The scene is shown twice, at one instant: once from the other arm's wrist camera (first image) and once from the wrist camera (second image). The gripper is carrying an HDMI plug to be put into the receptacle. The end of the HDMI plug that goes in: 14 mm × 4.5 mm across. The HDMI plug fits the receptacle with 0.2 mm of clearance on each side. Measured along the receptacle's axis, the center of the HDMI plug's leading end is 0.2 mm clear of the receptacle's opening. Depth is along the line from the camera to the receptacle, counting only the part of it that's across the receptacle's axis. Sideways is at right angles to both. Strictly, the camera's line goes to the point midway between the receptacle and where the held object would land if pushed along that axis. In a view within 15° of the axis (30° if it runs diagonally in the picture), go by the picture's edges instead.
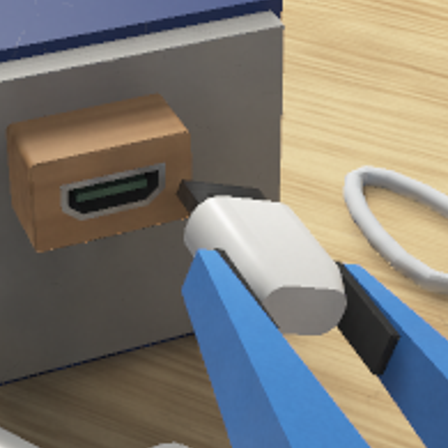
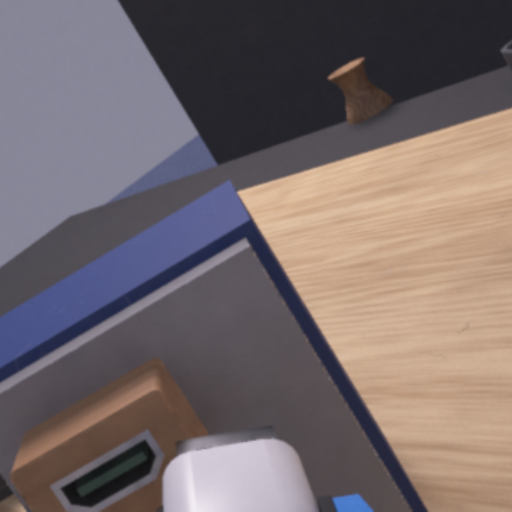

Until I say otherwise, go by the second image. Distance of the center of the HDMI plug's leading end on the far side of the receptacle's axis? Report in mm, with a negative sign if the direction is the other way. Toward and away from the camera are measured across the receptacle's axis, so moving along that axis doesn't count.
-4.2

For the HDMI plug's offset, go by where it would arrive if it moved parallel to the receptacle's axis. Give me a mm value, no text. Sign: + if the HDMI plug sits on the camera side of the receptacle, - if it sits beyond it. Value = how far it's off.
4.2

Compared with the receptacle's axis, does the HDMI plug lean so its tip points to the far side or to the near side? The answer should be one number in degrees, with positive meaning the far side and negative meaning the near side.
+0.3

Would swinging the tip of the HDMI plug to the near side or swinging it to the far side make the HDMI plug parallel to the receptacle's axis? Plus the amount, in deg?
Near side, 0.3°

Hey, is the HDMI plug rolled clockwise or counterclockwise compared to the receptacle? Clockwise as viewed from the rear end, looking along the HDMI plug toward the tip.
Clockwise
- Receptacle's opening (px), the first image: (113, 193)
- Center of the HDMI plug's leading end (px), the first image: (215, 195)
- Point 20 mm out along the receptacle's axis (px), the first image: (160, 267)
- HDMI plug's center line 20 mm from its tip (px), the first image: (268, 267)
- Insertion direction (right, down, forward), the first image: [-0.38, -0.48, 0.79]
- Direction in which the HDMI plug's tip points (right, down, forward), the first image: [-0.39, -0.48, 0.79]
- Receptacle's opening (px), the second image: (111, 477)
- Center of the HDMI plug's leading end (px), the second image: (226, 447)
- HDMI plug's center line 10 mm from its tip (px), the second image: (233, 483)
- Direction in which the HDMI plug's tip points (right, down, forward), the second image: [-0.02, -0.16, 0.99]
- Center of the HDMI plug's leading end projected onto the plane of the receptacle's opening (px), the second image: (226, 446)
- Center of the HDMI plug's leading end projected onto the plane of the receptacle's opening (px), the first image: (214, 194)

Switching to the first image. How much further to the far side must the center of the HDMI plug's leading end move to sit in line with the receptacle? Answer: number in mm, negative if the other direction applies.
-11.5

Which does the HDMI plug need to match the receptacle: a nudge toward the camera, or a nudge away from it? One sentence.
It needs a nudge toward the camera.
